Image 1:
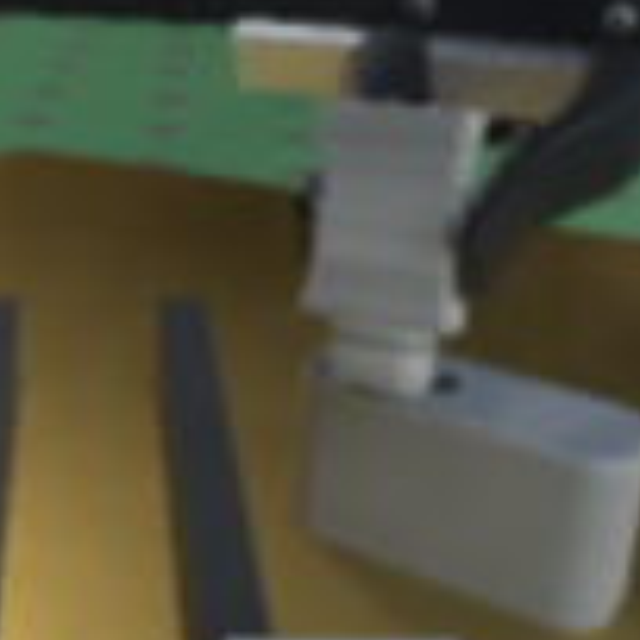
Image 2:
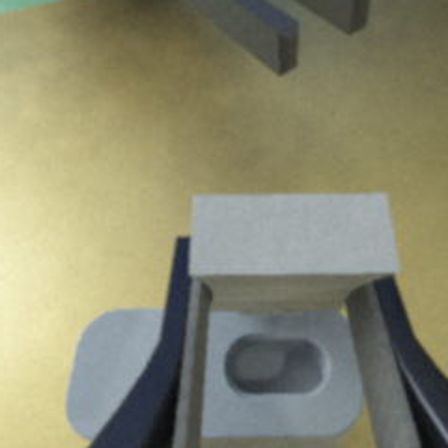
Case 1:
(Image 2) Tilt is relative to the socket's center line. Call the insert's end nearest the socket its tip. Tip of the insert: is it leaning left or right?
Left.
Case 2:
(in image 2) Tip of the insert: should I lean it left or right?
Right.
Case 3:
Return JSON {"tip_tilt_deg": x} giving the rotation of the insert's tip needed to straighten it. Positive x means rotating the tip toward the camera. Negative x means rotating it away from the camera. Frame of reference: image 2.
{"tip_tilt_deg": 11}
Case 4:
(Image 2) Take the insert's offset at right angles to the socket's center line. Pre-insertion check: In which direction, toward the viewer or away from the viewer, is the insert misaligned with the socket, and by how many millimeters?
Away from the viewer, 12 mm
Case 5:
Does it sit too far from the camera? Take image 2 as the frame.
Yes.
